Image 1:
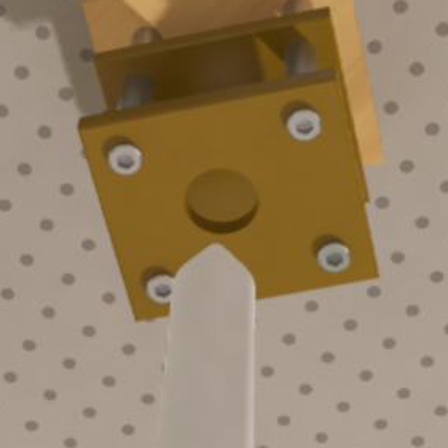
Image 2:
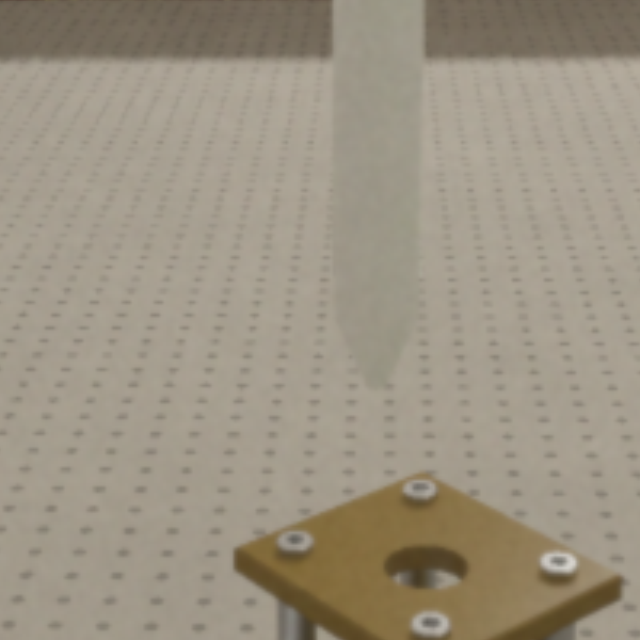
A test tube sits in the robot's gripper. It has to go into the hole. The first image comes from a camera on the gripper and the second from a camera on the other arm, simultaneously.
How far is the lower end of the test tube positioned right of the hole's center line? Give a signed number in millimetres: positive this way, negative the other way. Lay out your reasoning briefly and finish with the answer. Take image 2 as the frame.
Tip at (376, 385), hole at (426, 566)
Gap along the axis ≈ 25.8 mm
Pushed straight in, it lands at (375, 580)
Its miss has a component of 50.9 px left
Scale that way ≈ 8.28 px/mm
Offset = 50.9 / 8.28 = 6.1 mm
Answer: -6.1
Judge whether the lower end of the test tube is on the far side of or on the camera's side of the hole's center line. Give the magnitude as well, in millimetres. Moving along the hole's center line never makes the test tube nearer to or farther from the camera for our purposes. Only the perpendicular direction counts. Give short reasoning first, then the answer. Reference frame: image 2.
Image 2: tip at (376, 385), hole at (426, 566)
Image 1: tip at (215, 252), hole at (221, 201)
Let g be the gap along the axis, d the offset away from image 2's camera, and s the offset to the right in image 2
s ≈ -6.1 mm
In image 2 it looks 20.4 mm out along the axis: 0.86 g + 0.51 d + 0.01 s = 20.4
In image 1 it looks -0.3 mm across the axis (right is positive): 0.89 d - 0.45 s = -0.3
Solving: g = 25.8 mm, d = -3.4 mm
Answer: 3.4 mm to the camera's side
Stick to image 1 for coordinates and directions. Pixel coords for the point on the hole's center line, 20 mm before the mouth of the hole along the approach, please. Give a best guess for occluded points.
(217, 277)
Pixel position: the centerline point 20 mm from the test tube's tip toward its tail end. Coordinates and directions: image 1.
(210, 344)
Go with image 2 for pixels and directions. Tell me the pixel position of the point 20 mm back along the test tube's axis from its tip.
(377, 219)
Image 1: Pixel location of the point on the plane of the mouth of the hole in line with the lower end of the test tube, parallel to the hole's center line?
(221, 156)
